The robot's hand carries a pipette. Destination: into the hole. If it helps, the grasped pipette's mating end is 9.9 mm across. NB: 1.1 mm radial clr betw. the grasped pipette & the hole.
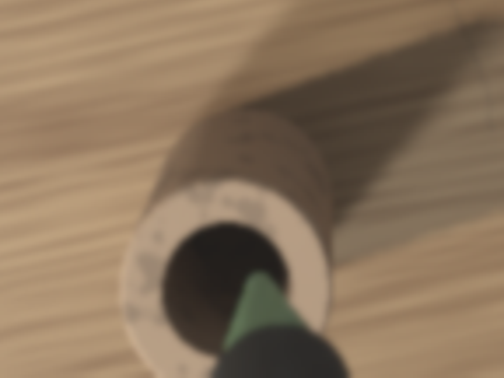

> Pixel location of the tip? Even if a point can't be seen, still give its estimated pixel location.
(259, 284)
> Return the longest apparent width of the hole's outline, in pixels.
139 px
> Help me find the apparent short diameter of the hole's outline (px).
130 px
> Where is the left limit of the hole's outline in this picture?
(161, 278)
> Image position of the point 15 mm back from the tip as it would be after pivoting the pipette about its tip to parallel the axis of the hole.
(251, 343)
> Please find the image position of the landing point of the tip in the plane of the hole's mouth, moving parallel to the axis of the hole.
(262, 257)
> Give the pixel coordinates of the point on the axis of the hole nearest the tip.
(220, 317)
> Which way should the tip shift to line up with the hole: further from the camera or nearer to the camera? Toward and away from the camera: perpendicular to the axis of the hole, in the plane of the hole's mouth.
further
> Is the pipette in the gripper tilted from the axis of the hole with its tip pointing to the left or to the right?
left
